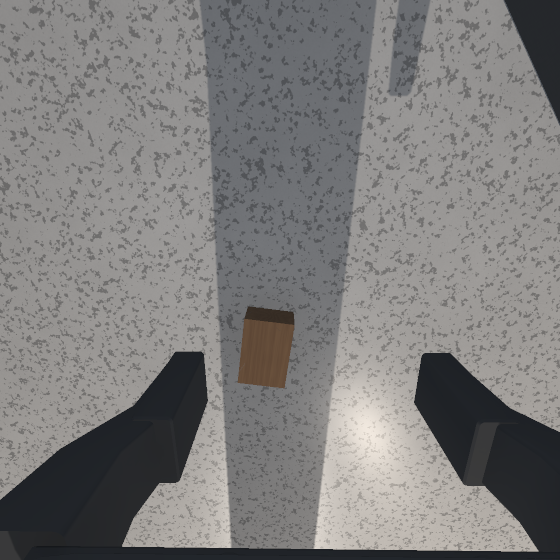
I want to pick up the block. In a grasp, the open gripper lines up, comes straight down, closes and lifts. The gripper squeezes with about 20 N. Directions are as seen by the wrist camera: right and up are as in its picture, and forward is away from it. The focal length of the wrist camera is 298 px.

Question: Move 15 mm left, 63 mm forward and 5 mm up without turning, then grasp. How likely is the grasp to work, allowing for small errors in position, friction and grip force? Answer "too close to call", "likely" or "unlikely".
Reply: too close to call
